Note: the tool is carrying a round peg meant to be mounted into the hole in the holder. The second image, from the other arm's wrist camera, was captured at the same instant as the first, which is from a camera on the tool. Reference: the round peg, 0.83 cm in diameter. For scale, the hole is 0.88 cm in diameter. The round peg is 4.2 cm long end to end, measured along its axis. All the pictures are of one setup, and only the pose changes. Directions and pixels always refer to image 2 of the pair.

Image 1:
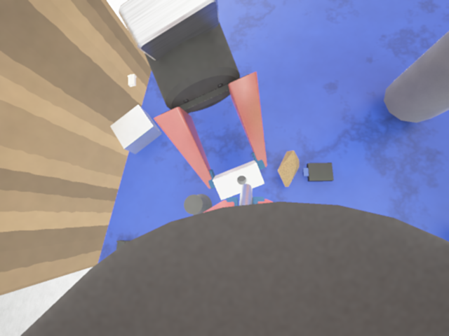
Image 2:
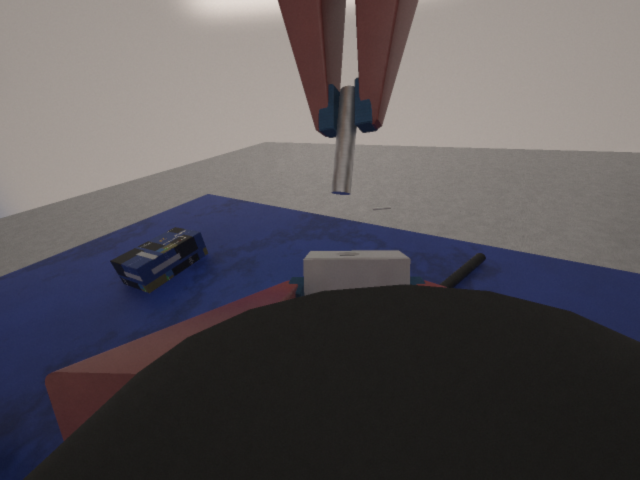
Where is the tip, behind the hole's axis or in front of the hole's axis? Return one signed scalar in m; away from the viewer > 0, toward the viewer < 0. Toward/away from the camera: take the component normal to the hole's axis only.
0.0017
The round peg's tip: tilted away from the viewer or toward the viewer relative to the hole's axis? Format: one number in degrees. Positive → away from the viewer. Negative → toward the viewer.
-5.1
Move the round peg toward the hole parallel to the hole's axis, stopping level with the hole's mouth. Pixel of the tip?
(341, 253)

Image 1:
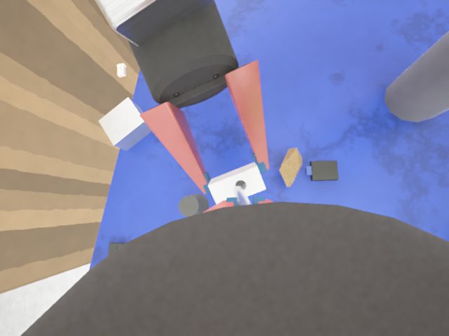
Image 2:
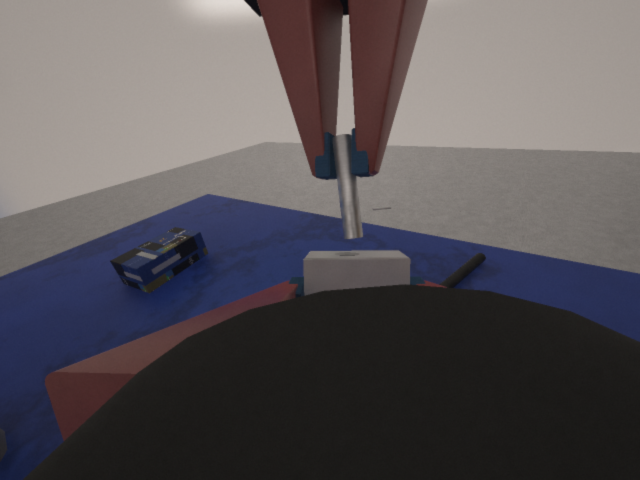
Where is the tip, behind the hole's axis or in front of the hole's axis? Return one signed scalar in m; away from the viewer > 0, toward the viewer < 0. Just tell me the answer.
0.0013
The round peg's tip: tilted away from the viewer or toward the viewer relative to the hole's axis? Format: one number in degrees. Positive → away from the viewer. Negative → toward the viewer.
-2.6
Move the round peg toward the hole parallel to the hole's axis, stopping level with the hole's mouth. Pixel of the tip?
(353, 253)
